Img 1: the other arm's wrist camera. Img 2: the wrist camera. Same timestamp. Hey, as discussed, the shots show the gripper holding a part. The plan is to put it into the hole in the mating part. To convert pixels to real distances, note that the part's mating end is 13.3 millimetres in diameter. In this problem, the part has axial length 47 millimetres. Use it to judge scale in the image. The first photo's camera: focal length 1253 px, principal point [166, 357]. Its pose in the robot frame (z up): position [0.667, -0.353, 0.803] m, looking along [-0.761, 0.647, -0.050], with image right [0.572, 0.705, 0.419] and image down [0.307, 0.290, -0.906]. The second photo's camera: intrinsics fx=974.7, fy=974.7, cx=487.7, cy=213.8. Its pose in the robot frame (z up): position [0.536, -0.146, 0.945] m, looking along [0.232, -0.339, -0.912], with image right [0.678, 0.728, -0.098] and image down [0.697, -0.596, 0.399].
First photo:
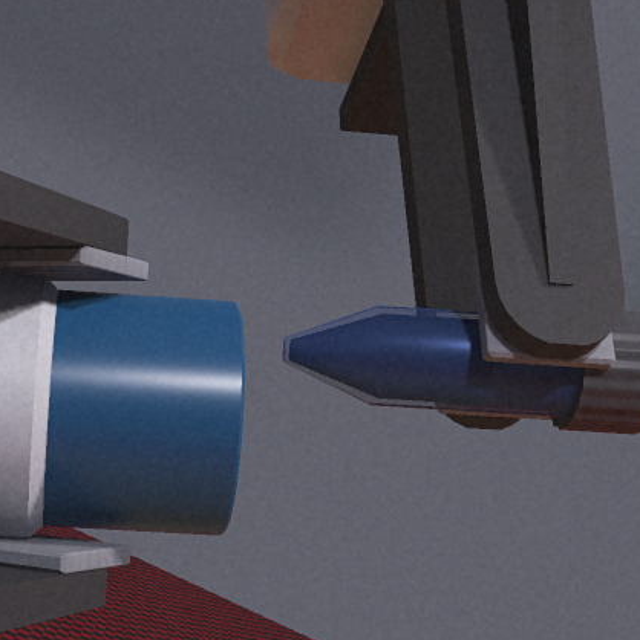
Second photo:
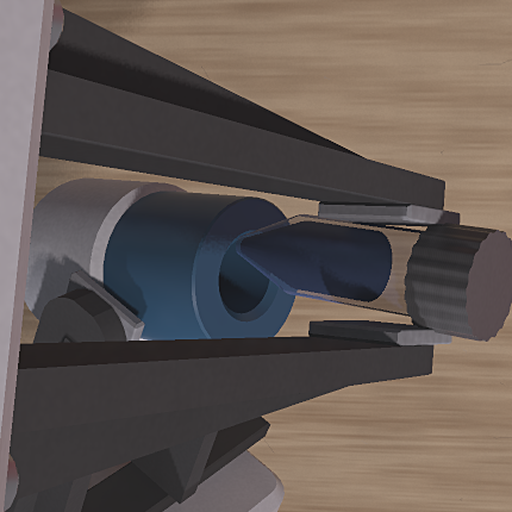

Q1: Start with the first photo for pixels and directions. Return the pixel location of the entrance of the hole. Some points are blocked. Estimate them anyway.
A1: [228, 418]
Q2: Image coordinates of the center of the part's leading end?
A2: [284, 349]
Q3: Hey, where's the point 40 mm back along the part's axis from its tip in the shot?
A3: [584, 368]
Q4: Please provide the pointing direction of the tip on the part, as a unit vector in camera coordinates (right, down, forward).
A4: [-1.00, -0.06, -0.01]
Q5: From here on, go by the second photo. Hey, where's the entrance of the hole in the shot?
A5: [251, 275]
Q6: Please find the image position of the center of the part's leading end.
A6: [242, 245]
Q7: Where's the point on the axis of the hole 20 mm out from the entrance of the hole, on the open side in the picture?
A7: [340, 286]
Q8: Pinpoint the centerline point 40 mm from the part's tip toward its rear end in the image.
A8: [449, 278]
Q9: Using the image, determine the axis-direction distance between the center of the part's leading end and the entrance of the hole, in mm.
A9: 8.1 mm
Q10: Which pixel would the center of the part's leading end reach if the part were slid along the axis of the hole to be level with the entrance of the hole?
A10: [206, 241]
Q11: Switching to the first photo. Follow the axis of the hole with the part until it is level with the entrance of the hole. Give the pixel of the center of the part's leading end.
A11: [223, 345]
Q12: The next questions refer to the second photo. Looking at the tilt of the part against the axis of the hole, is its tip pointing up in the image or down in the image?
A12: Up
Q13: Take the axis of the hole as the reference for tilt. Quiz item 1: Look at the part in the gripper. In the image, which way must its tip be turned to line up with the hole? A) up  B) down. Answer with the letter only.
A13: B
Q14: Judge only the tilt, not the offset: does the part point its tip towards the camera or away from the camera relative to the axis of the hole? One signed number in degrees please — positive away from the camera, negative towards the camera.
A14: -1
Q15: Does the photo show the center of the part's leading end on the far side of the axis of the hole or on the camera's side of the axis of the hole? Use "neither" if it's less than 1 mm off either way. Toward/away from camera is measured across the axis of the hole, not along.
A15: Camera's side
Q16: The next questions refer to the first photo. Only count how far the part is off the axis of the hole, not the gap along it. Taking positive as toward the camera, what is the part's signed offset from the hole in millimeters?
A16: -10.0 mm
